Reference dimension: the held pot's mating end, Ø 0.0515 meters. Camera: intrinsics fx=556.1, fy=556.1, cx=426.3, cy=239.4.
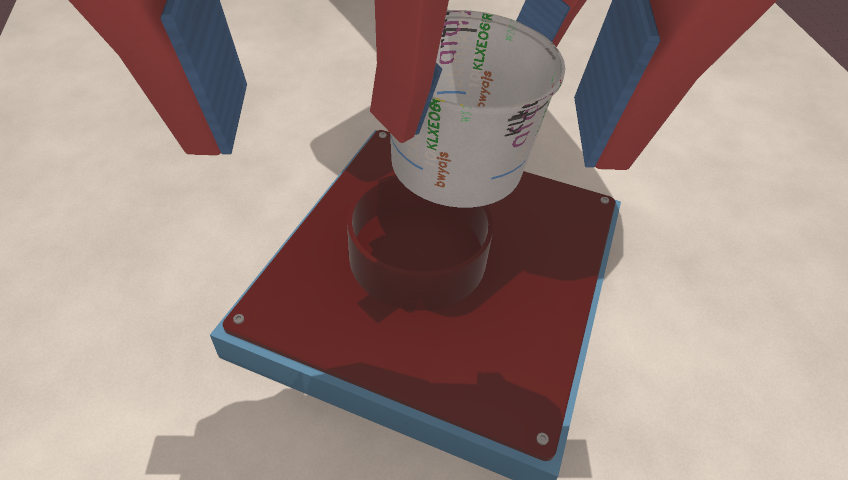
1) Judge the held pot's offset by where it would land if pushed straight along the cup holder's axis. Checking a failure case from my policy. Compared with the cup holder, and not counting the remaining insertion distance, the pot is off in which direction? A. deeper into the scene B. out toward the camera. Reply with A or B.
A
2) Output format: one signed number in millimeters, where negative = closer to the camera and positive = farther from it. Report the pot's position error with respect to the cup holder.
11.6
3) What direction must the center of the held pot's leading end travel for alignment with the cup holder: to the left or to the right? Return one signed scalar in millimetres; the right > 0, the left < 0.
-12.2
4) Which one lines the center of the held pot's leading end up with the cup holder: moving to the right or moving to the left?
left
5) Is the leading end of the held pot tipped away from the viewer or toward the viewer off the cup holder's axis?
away
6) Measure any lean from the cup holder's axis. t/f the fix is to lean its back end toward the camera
false
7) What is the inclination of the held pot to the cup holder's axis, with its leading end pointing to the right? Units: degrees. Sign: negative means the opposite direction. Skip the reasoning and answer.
-1.4
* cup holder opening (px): [420, 219]
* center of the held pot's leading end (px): [456, 161]
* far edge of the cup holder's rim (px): [426, 175]
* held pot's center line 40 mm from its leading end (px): [471, 70]
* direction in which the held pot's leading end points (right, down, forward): [-0.08, 0.66, 0.75]
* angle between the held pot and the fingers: 14.1 degrees
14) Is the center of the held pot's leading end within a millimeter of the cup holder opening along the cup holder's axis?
no
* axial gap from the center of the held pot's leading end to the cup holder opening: 22.6 mm
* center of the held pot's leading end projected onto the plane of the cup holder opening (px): [451, 203]
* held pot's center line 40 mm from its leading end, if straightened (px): [468, 68]
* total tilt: 2.2 degrees
